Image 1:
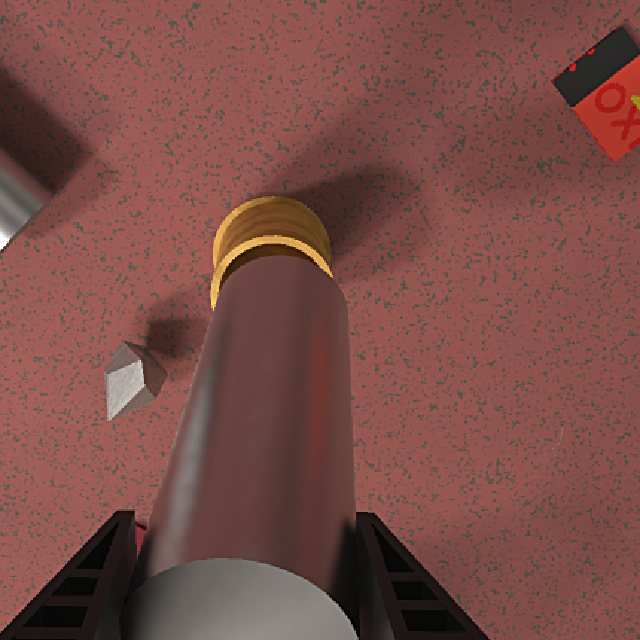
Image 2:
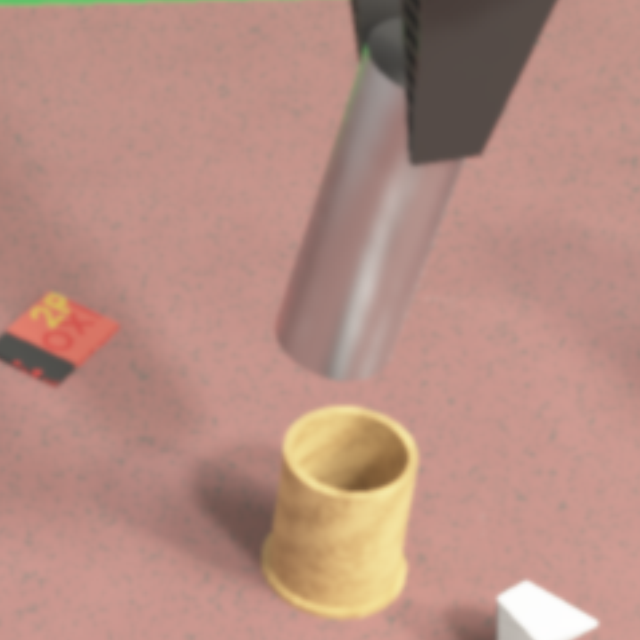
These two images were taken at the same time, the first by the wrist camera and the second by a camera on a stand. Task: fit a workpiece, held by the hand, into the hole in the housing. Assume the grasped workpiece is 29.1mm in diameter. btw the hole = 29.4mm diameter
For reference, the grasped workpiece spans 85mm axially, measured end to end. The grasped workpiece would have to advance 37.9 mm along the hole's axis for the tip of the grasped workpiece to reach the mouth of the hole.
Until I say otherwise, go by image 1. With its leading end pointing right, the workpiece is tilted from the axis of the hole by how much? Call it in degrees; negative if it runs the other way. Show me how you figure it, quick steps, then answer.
Leading end at [281, 316]
50 mm back along its center line: [261, 464]
If it were straight, that would be at [287, 431]
The difference has a component of 27.3 px left
At about 6.35 px/mm, that's 27.3 / 6.35 = 4.3 mm
Its back end leans asin(4.3 / 50) = 5° that way, so its leading end points right
Final answer: 5
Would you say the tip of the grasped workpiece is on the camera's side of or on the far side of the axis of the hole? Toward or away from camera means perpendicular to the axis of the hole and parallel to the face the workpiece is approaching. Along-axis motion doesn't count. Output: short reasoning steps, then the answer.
Image 1: leading end at [281, 316], hole at [273, 295]
Image 2: leading end at [333, 338], hole at [351, 451]
Let g be the gap along the axis, d the offset away from image 1's camera, and s the offset to the right in image 1
s ≈ 1.8 mm
In image 1 it looks 4.6 mm out along the axis: 0.33 g + 0.94 d - 0.01 s = 4.6
In image 2 it looks 26.3 mm out along the axis: 0.74 g + 0.32 d + 0.6 s = 26.3
Solving: g = 37.7 mm, d = -8.3 mm
Final answer: Camera's side
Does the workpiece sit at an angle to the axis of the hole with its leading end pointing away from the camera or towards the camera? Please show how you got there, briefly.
Leading end at [281, 316]
50 mm back along its center line: [261, 464]
If it were straight, that would be at [287, 431]
The difference has a component of 34.0 px away from the camera
At about 5.67 px/mm, that's 34.0 / 5.67 = 6.0 mm
Its back end leans asin(6.0 / 50) = 7° that way, so its leading end points towards the camera
Final answer: Towards
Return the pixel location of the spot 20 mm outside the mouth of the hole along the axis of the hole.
[273, 323]
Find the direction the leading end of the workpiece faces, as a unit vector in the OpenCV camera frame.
[0.11, -0.39, 0.92]
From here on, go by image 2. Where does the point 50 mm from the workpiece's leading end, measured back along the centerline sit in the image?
[389, 179]
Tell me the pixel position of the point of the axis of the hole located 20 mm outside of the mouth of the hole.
[360, 392]
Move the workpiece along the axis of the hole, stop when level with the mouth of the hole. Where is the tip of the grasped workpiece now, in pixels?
[317, 453]
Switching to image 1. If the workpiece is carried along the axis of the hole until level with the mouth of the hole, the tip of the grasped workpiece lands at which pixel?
[278, 265]
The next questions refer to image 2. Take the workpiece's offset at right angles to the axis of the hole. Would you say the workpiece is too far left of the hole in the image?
Yes
